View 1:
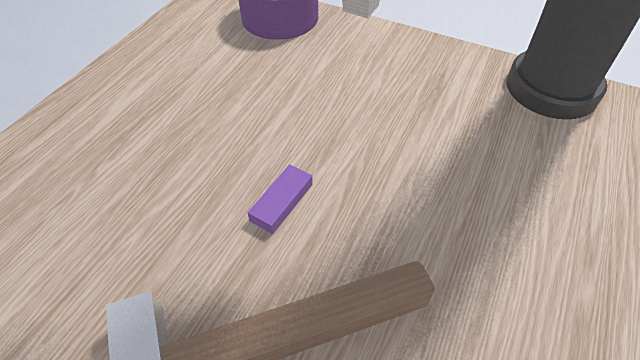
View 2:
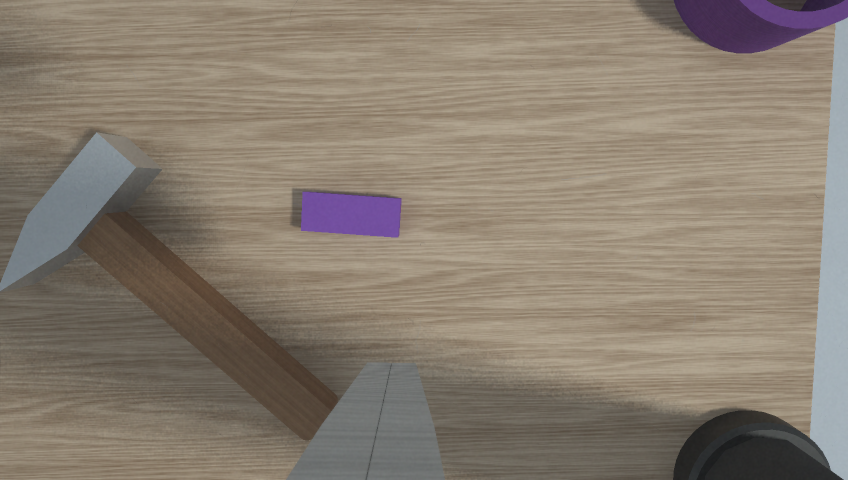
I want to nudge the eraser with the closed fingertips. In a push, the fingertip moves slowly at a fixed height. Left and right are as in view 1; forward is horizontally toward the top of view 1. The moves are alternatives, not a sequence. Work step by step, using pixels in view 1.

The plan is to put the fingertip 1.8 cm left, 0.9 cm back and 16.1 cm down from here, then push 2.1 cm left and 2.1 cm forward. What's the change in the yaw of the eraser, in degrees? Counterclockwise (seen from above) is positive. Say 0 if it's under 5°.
Center of mass: (281, 197)
Path: (325, 195) to (301, 175)
Looking along the push, its line passes 2.8 cm right of the center of mass.
Pushing on the right turns it counterclockwise.
Answer: 29

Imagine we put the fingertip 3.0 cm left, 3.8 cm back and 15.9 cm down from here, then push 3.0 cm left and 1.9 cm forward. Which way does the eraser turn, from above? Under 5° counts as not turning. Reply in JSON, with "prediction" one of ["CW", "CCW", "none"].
Center of mass: (281, 197)
Path: (310, 224) to (273, 204)
Looking along the push, its line passes 1.0 cm left of the center of mass.
Pushing on the left turns it clockwise.
Answer: {"prediction": "CW"}

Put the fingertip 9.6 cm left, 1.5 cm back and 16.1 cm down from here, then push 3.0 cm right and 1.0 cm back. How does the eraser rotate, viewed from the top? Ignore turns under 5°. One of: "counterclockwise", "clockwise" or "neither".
Center of mass: (281, 197)
Path: (229, 201) to (266, 211)
Looking along the push, its line passes 1.6 cm right of the center of mass.
Pushing on the right turns it counterclockwise.
Answer: counterclockwise
